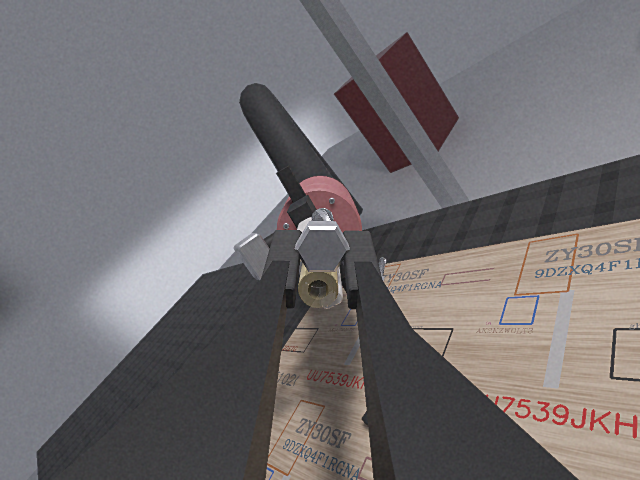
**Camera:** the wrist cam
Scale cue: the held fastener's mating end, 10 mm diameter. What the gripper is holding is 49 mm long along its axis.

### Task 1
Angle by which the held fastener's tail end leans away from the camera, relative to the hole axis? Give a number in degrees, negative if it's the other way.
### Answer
0
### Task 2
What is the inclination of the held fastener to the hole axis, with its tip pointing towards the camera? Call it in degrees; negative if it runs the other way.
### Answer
0
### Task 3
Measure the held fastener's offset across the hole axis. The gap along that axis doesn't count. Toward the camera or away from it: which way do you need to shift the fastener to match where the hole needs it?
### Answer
Away
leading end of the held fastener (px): (322, 218)
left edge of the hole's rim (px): (307, 289)
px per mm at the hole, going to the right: 2.0
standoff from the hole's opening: 9 mm
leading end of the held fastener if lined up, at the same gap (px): (318, 297)
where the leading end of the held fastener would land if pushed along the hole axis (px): (322, 214)
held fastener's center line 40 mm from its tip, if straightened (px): (322, 242)
